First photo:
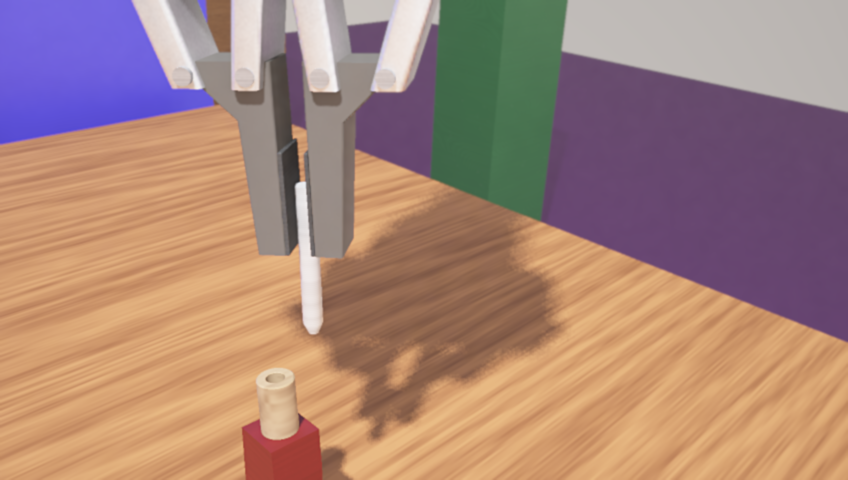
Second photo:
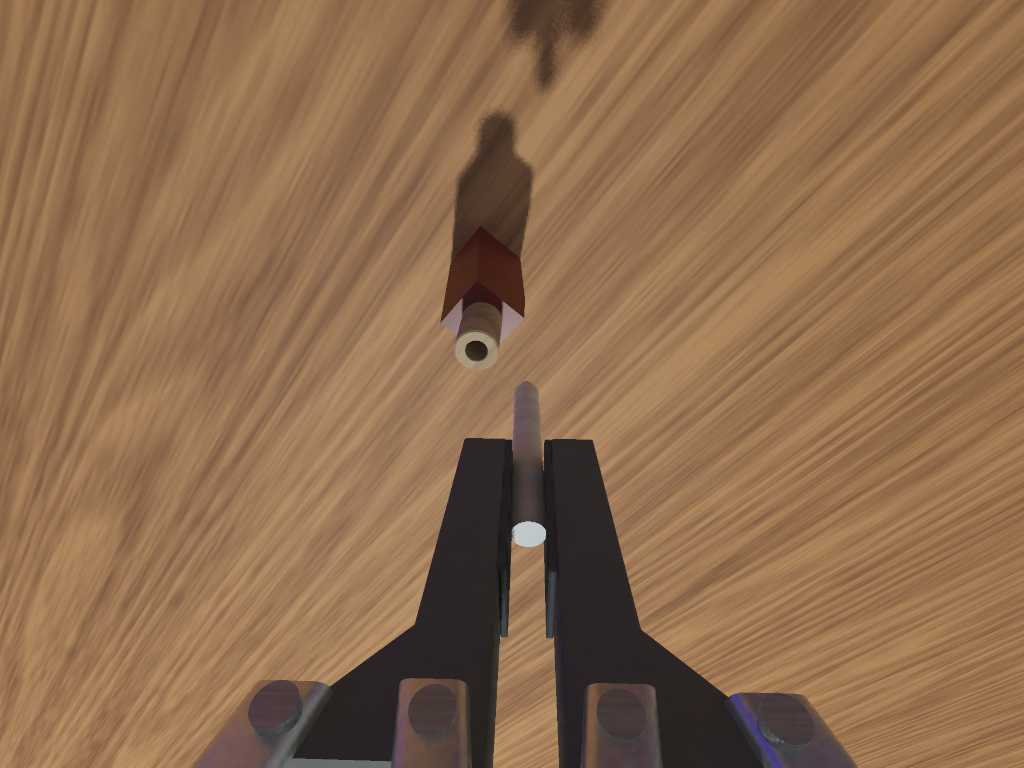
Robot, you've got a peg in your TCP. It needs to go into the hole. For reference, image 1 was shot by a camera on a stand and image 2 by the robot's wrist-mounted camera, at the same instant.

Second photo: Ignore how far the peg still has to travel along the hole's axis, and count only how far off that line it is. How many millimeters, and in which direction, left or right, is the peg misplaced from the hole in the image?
12.4 mm, right
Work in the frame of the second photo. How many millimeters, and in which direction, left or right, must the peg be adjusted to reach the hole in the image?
12.4 mm, left
